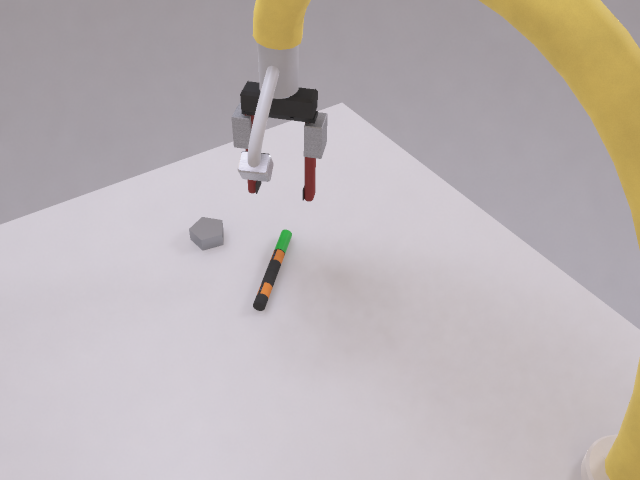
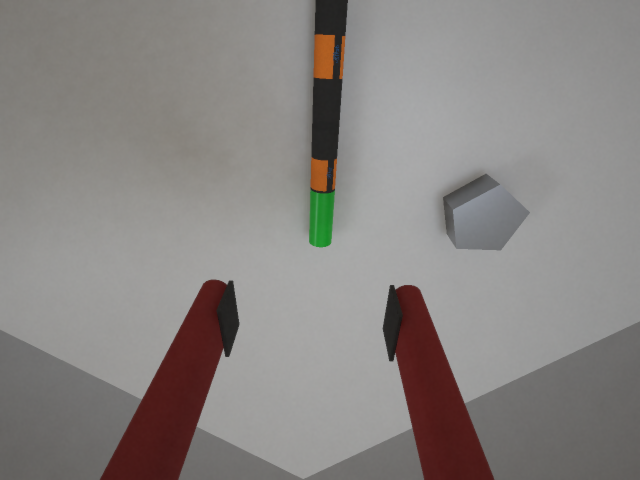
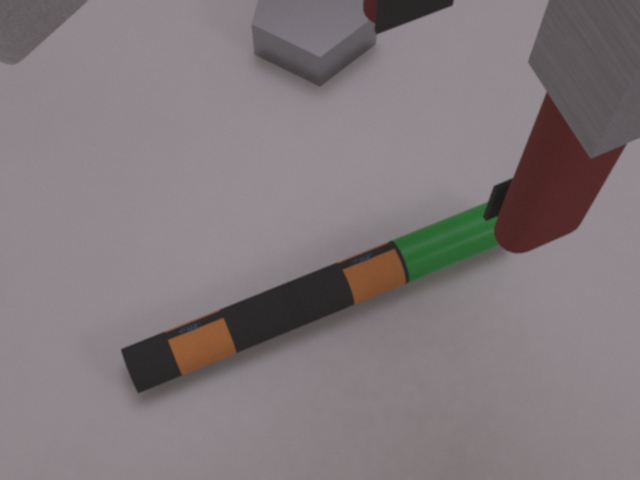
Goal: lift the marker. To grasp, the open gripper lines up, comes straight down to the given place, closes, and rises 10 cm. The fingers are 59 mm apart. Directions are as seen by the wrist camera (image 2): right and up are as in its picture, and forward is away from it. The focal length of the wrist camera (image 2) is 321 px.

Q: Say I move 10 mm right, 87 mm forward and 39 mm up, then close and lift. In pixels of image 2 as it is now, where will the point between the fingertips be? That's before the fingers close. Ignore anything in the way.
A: (330, 220)

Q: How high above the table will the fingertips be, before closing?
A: 14 mm

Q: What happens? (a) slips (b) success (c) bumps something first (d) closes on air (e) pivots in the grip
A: a

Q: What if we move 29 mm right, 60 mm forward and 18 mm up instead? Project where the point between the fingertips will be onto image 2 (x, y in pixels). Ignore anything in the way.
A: (363, 253)

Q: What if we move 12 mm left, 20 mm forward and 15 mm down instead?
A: (287, 329)
